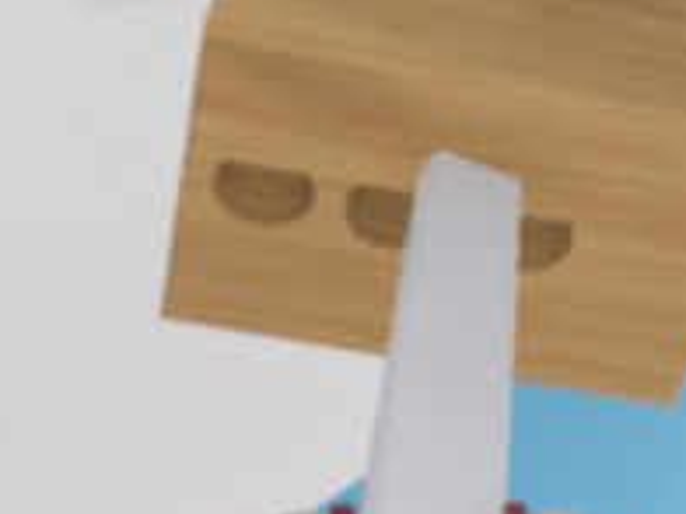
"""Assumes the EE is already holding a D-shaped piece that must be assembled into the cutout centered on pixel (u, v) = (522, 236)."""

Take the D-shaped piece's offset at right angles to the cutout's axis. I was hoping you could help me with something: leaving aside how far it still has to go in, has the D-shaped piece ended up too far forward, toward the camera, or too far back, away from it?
forward
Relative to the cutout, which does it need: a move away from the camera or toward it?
away
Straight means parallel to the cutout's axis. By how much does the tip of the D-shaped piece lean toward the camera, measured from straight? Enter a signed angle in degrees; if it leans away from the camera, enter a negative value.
-10.4°
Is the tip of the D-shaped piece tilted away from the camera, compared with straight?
Yes
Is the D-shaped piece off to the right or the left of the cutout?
It's off to the left.
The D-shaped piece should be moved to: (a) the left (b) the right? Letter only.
b
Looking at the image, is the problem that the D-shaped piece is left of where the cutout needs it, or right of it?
It's left of it.
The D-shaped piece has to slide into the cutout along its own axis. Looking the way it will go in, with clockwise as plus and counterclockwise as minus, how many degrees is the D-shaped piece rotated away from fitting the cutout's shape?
+9.9°
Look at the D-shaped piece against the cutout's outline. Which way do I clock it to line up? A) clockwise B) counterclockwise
B
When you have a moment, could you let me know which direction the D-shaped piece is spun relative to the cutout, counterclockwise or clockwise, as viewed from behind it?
Clockwise
